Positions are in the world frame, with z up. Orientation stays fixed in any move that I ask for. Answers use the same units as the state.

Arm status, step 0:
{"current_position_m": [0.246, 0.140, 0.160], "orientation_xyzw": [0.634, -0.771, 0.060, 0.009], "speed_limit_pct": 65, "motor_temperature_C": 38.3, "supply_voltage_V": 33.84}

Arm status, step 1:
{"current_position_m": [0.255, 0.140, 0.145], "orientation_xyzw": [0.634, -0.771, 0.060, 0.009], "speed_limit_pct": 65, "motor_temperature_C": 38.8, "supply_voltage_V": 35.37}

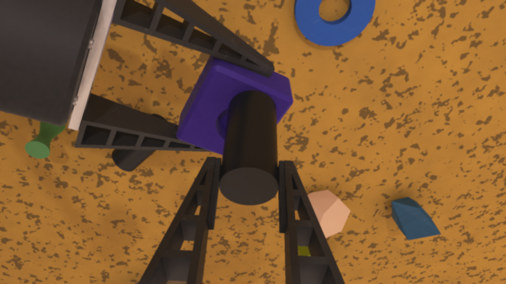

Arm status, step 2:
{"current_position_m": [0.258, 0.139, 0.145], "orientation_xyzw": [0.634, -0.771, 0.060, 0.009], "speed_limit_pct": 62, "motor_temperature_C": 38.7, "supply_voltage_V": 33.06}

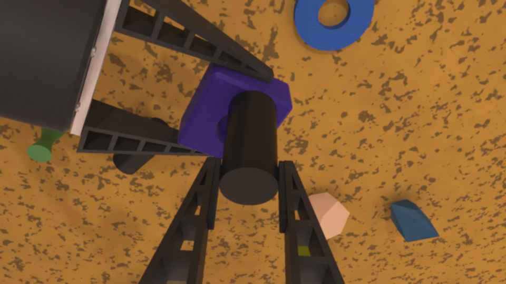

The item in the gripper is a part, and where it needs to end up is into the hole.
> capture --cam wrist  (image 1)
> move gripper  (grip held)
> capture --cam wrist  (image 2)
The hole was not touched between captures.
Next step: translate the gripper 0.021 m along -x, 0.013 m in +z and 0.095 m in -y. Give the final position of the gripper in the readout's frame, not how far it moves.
[0.237, 0.044, 0.158]

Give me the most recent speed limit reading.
62%

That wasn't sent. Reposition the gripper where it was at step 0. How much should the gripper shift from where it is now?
[-0.012, 0.001, 0.015]
